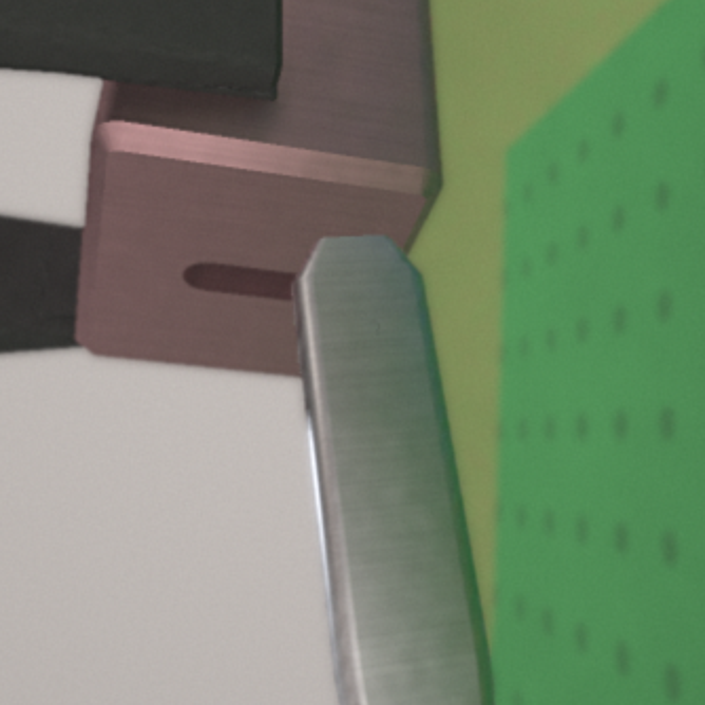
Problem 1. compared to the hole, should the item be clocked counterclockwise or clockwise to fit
clockwise

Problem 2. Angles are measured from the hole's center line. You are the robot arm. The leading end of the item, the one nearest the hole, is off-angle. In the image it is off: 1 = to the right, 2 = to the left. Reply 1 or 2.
2

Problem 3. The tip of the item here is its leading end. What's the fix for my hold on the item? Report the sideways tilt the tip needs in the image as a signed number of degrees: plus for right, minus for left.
8°

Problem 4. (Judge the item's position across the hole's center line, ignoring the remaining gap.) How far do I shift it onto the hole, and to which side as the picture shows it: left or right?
10.1 mm to the left

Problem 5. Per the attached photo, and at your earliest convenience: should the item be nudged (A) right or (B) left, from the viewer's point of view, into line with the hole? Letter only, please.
B

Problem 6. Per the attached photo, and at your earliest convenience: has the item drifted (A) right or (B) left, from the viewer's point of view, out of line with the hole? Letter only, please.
A

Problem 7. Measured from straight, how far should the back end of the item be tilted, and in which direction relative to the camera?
10°, toward the camera

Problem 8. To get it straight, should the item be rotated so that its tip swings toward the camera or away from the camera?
Away from the camera

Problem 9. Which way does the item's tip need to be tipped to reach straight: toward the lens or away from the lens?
Away from the lens, by 10°.

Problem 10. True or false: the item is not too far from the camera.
True

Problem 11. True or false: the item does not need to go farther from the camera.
False
